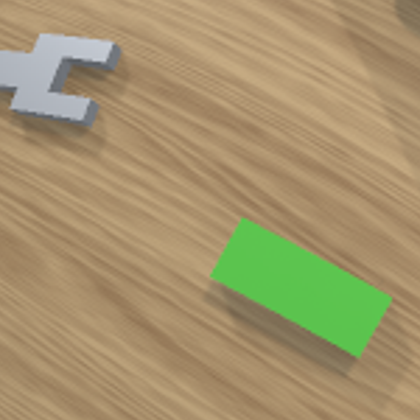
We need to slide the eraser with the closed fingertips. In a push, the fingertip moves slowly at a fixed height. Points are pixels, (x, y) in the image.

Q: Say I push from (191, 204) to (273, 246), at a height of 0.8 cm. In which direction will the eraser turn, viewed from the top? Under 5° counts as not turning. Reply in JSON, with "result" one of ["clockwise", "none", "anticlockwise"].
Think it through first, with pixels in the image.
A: In the image, it goes mostly right.
The center of mass is at (301, 287).
The push's line passes above the center of mass.
Pushing right, above the center of mass, turns it clockwise.
Answer: {"result": "clockwise"}
